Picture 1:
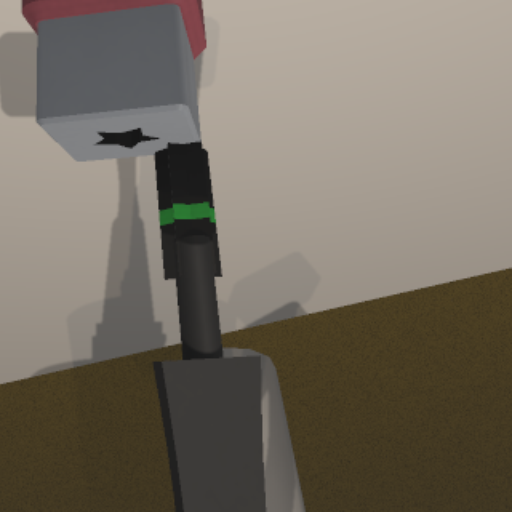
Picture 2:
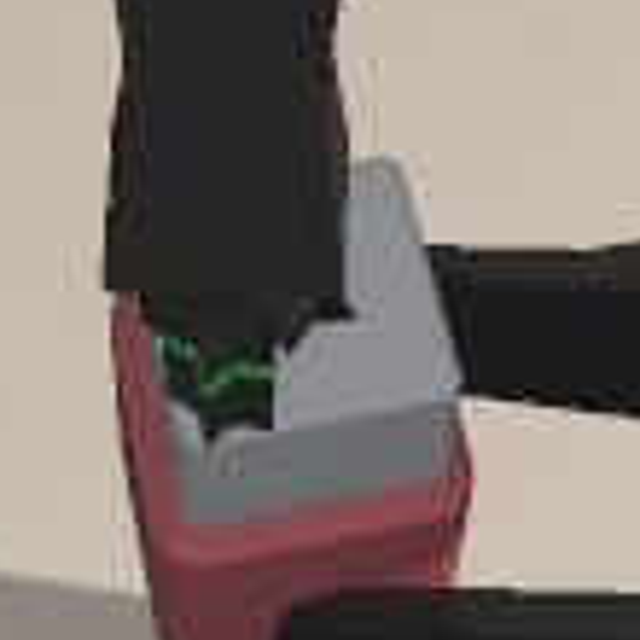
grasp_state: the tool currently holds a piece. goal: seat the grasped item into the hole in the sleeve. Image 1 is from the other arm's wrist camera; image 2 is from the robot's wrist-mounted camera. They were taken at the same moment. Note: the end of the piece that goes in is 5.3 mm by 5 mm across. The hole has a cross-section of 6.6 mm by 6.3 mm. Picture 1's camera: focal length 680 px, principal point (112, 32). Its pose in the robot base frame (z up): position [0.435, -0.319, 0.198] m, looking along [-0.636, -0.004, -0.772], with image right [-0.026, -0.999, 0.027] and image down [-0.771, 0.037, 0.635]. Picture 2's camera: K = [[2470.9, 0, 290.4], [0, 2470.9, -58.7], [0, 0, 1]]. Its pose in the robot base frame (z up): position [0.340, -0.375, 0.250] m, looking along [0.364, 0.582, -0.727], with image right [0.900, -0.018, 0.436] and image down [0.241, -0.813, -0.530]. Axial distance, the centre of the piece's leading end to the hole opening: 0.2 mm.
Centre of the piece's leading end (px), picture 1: (181, 148)
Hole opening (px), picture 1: (124, 138)
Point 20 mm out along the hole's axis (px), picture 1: (135, 381)
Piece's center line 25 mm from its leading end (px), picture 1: (211, 449)
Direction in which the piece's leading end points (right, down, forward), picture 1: [-0.05, -0.90, 0.44]
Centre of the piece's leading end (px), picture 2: (225, 398)
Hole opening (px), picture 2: (293, 292)
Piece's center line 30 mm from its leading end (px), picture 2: (228, 54)
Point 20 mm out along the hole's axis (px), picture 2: (304, 65)
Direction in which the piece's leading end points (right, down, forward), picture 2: [-0.03, 0.57, 0.82]
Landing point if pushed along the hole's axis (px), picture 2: (225, 400)
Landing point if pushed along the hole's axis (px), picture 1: (181, 146)
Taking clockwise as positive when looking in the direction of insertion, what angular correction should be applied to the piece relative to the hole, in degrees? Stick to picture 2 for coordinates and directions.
-13°
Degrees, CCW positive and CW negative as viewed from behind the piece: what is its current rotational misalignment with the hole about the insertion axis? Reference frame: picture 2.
-13°
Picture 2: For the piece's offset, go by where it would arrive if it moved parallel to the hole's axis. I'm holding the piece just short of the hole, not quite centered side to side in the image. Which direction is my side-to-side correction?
Rightward.
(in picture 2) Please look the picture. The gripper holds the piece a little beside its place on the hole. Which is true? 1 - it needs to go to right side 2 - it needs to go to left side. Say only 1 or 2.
1
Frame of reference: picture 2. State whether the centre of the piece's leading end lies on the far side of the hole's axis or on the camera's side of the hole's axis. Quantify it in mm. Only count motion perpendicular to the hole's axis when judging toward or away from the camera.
Camera's side, 6 mm
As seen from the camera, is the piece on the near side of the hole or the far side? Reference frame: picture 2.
near
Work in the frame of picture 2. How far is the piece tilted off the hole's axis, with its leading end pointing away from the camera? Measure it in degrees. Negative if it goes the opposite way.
1
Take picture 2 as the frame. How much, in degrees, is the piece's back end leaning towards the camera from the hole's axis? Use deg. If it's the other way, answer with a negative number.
1
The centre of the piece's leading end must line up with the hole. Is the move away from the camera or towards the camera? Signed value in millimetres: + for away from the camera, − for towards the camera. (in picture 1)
-4
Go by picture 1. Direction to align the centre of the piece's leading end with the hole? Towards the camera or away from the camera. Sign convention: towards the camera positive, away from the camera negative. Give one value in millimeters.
4
